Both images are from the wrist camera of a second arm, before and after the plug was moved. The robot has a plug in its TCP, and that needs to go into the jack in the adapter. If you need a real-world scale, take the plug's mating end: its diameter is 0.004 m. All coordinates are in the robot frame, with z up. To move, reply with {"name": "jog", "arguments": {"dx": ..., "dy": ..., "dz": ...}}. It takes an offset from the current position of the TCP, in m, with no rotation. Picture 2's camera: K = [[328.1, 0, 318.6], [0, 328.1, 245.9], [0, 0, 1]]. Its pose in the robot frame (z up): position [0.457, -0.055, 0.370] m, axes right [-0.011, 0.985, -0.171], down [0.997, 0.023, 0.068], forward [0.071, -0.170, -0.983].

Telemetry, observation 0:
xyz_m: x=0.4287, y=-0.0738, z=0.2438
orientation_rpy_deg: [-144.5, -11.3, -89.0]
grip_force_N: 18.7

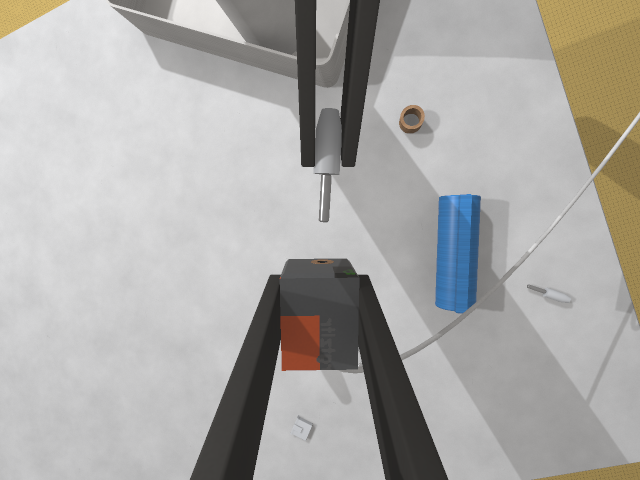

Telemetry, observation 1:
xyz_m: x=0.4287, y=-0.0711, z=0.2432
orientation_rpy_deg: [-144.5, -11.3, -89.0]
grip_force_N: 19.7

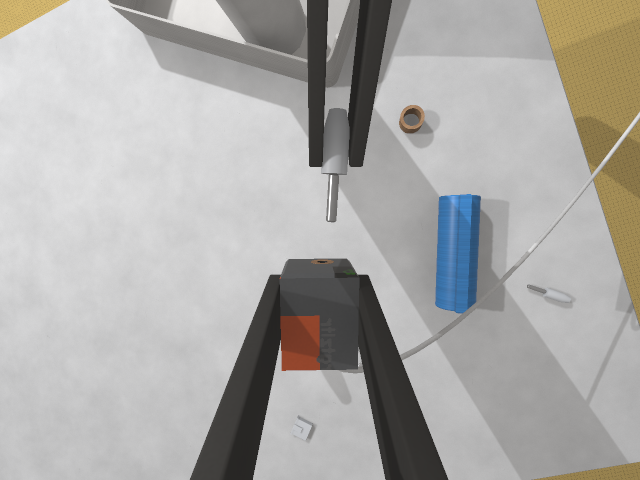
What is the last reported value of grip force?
19.7 N
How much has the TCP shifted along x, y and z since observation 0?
x=0.0000, y=0.0027, z=-0.0006
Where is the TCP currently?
x=0.4287, y=-0.0711, z=0.2432
